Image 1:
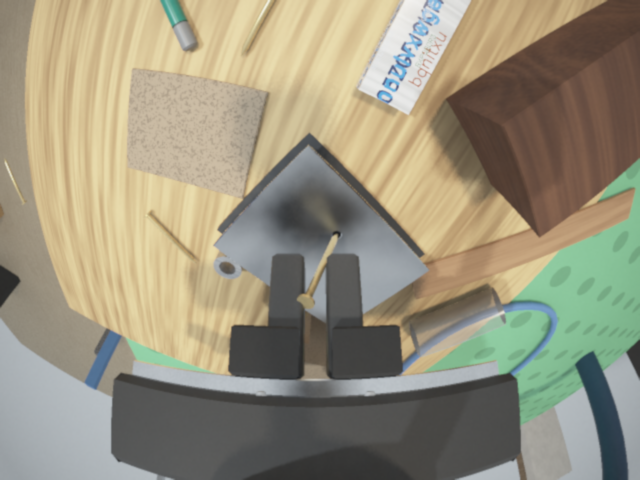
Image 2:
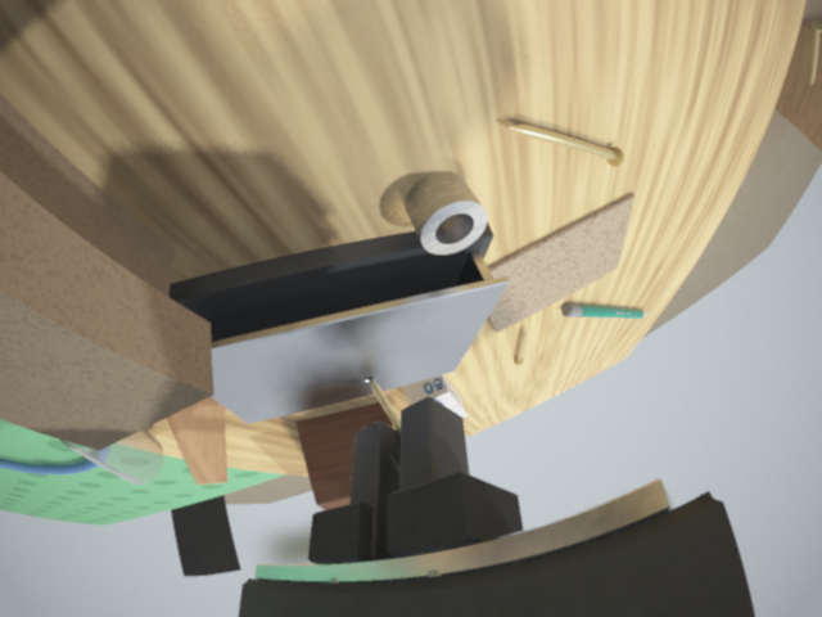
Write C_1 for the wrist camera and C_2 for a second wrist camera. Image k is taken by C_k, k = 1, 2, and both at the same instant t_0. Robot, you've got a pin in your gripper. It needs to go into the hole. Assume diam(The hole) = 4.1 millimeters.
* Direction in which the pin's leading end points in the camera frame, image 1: [0.29, -0.55, 0.78]
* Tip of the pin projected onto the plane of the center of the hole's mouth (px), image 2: (370, 379)
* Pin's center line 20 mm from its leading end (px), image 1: (324, 260)
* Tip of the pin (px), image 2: (370, 379)

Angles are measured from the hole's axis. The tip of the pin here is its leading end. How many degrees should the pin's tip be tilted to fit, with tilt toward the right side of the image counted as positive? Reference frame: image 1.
-18°

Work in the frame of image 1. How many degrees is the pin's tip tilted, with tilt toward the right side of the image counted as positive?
18°
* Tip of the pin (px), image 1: (336, 234)
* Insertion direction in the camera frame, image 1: [-0.01, -0.56, 0.83]
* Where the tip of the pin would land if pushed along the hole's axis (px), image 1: (336, 233)
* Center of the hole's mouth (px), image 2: (369, 379)
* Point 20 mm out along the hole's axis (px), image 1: (339, 261)

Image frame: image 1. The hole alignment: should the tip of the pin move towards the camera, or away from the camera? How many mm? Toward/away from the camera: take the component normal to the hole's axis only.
0.7 mm away

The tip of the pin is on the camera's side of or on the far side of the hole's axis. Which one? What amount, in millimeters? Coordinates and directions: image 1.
0.7 mm to the camera's side
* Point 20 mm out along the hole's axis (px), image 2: (385, 432)
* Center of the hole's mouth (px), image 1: (336, 235)
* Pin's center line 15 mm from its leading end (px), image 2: (390, 412)
